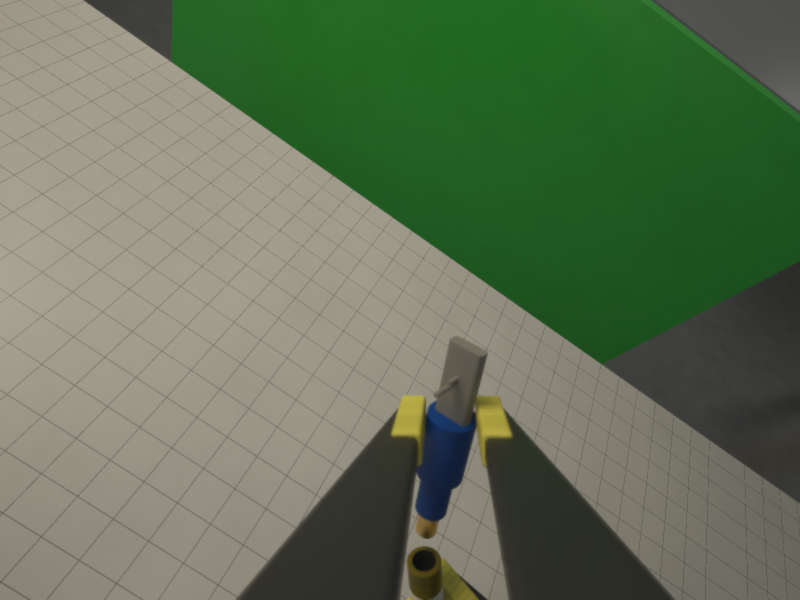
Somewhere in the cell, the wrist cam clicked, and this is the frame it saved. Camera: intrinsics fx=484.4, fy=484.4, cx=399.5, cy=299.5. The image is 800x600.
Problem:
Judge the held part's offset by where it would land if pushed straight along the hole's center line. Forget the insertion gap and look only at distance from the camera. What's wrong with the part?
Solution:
Too far from the camera.

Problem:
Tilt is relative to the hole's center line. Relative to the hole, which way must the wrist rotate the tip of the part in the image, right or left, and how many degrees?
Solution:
Right, 12 degrees

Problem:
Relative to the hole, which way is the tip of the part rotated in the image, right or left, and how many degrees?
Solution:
Left, 12 degrees

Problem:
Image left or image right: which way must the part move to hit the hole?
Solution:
Image left

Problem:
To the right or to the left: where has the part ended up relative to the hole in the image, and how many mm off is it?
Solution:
To the right, 1.2 mm

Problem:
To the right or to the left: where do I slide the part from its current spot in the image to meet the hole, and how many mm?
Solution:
To the left, 1.2 mm
